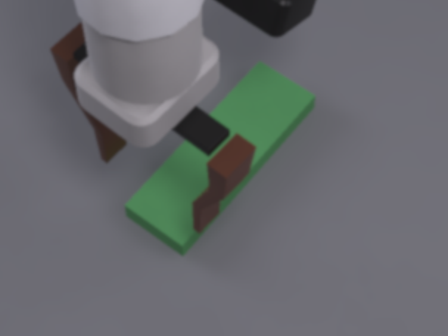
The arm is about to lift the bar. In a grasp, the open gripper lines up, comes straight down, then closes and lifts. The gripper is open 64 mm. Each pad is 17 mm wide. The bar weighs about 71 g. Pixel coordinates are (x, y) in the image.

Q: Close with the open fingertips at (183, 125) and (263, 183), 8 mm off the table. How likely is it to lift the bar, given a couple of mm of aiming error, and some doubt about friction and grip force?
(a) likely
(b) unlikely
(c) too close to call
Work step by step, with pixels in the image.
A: Way in: clear.
The fingers overlap it by 6 mm from their tips.
Width at the pads: 43 mm
Once gripped, the pads press on it head-on.
Weight: about 71 g
Center of mass: (222, 154), 0 mm horizontally from the middle of where it's gripped
The pads can hold that.
Answer: a
